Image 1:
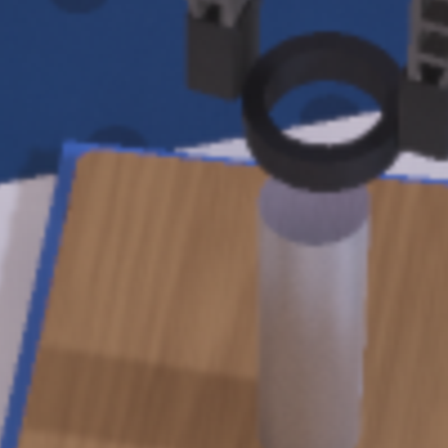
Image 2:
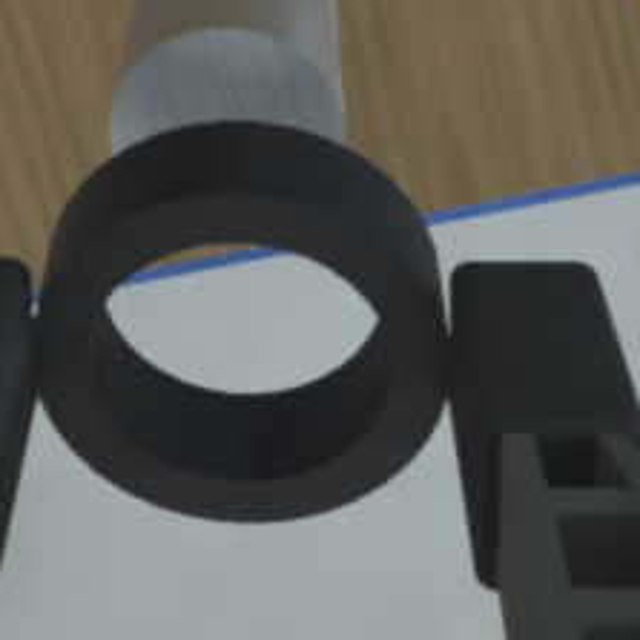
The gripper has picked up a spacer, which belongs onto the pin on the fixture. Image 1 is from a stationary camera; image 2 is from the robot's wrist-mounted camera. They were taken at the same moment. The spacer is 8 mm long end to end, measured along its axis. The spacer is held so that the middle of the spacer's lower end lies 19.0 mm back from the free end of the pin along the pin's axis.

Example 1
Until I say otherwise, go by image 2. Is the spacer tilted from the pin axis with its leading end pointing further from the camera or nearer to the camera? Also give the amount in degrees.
Nearer, 4°
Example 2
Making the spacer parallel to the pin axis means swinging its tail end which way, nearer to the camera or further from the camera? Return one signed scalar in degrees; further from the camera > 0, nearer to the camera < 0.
-4
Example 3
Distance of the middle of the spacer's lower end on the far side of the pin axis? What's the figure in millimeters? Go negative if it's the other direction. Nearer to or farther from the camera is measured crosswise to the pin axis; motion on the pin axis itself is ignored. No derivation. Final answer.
0.0
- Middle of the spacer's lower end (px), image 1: [326, 127]
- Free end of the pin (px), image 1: [314, 202]
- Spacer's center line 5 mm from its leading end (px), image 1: [325, 108]
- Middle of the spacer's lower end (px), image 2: [242, 283]
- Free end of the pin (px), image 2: [225, 134]
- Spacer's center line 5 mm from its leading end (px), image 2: [240, 334]
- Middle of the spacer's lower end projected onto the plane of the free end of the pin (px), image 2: [247, 135]
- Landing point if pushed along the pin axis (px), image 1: [323, 205]
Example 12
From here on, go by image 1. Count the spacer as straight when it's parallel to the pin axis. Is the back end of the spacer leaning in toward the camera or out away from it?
toward
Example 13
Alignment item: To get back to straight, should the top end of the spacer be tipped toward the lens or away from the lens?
The top end should be tipped 4° away from the lens.
